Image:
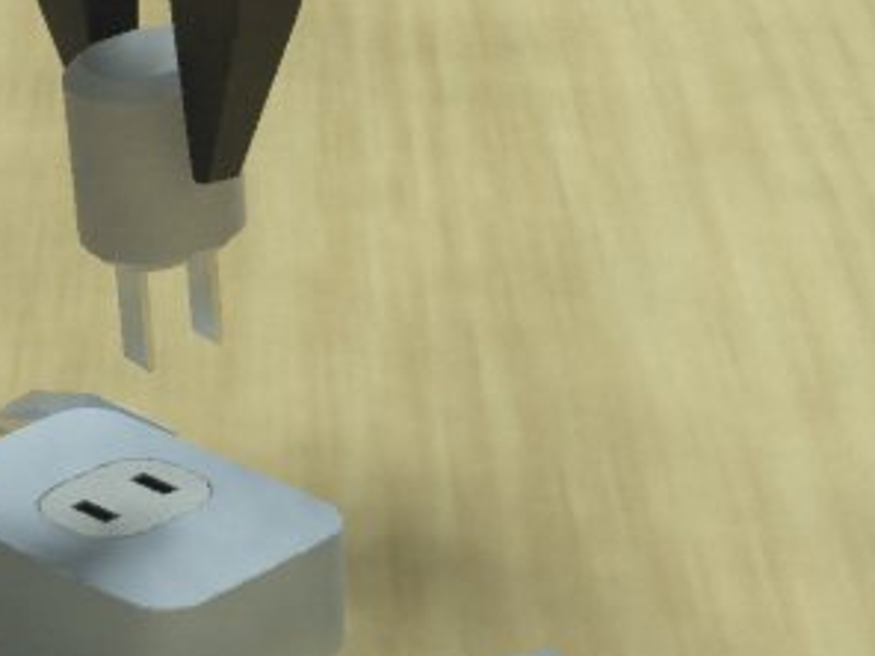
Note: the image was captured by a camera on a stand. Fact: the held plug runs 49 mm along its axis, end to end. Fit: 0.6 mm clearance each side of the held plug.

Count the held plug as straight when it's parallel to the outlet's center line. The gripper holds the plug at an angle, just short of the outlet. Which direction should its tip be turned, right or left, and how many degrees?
Left, 3 degrees
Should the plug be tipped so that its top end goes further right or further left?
right
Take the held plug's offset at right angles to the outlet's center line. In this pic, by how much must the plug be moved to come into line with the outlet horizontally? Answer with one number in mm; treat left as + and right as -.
+8.6 mm
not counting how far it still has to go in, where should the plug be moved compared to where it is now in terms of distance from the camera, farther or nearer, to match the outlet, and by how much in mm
farther, 4.1 mm
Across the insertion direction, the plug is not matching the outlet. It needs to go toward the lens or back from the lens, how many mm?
Back from the lens, 4.1 mm.
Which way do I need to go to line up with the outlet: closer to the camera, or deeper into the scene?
Deeper into the scene.
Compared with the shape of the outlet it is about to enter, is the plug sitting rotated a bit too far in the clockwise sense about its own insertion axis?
Yes
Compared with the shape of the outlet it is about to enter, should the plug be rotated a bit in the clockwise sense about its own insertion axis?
No
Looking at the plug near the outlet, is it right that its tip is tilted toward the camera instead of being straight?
No
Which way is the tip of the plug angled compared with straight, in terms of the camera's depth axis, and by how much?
Away from the camera, 4°
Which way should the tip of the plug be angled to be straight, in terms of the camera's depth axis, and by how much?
Toward the camera, 4°
